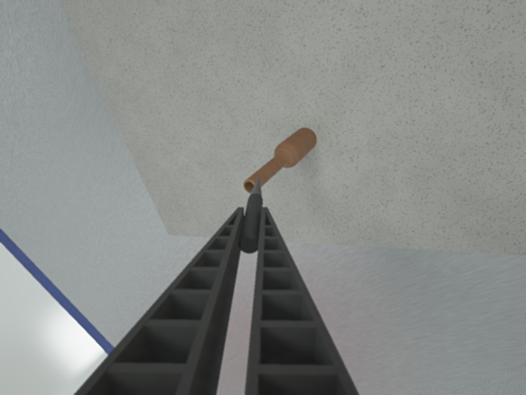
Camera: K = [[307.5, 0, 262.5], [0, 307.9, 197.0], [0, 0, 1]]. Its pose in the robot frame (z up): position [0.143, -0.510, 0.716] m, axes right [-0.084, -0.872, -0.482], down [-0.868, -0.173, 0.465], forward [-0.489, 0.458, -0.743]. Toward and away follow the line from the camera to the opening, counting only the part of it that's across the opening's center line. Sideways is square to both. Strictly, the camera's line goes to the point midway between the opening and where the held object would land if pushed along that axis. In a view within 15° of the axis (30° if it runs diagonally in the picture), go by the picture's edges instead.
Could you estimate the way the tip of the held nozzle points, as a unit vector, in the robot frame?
[-0.21, 0.47, -0.86]

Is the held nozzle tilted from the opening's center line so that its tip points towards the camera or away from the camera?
away

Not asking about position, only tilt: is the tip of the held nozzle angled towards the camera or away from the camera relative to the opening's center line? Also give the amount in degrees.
29.5 degrees away

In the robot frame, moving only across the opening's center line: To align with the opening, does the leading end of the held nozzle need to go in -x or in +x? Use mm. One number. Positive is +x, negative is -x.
-10.5

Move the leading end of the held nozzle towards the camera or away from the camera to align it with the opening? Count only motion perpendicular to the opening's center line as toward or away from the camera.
away

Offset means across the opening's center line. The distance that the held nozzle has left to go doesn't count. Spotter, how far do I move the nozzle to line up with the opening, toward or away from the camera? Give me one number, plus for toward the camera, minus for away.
-14.9 mm

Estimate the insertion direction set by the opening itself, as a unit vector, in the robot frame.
[0.00, 0.00, -1.00]

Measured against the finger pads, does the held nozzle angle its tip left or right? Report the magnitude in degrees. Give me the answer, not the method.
0.0 degrees

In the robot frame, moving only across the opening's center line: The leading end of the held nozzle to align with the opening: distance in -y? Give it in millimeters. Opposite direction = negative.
-10.6

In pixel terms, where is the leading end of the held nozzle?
(258, 178)

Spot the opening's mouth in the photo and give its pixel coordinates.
(249, 187)

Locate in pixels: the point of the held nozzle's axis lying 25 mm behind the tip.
(257, 187)

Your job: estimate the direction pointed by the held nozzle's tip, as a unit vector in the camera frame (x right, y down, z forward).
[0.02, -0.30, 0.95]

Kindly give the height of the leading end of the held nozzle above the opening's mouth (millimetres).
3.1

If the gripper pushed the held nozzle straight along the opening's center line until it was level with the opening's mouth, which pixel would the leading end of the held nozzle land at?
(260, 176)

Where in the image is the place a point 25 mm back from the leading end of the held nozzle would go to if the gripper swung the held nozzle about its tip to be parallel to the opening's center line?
(239, 194)
